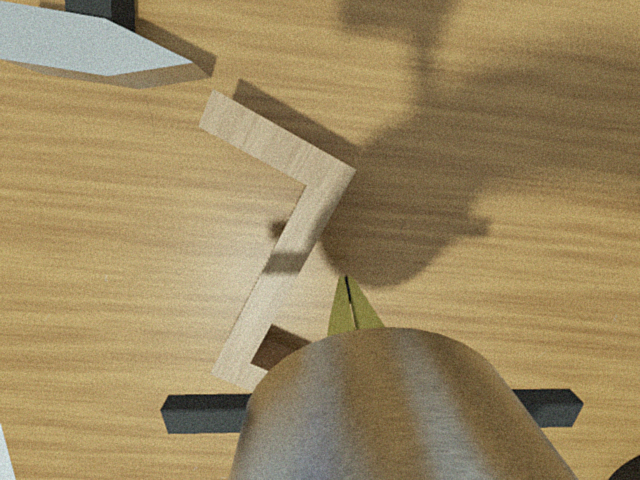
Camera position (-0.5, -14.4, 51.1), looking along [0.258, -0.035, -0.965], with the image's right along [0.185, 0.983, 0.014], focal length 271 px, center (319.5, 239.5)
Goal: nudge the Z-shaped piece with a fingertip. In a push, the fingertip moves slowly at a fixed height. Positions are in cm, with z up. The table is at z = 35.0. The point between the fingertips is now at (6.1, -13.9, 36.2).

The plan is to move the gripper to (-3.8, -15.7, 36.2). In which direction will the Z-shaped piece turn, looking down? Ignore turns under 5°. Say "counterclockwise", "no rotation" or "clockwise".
counterclockwise
